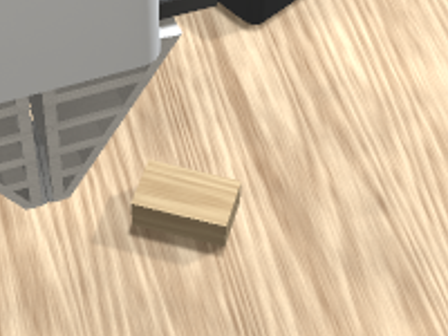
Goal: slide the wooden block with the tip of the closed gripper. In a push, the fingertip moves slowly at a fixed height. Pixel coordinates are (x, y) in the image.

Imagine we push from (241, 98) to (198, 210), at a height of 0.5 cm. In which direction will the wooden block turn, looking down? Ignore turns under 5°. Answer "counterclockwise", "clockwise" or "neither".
clockwise
